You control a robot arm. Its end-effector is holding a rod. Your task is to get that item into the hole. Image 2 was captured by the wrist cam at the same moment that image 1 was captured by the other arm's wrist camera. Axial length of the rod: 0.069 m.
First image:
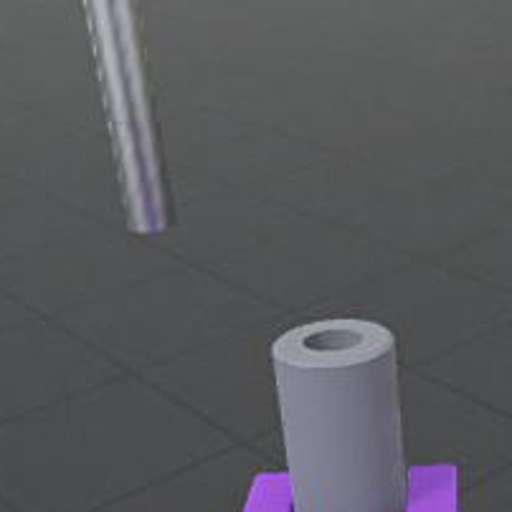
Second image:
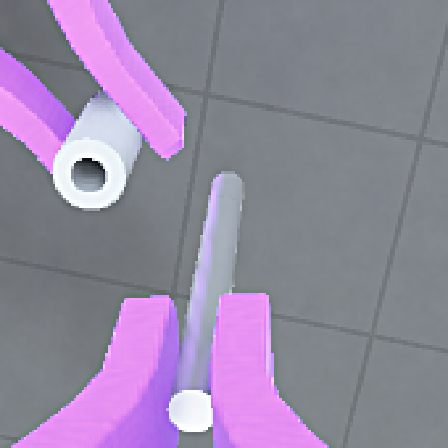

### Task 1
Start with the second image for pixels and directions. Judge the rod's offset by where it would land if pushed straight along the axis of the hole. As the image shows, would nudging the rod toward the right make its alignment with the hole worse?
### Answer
Yes
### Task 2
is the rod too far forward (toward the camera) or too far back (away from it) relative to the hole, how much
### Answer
too far forward, 9 mm
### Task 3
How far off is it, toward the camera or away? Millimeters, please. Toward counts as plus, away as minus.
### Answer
+9 mm
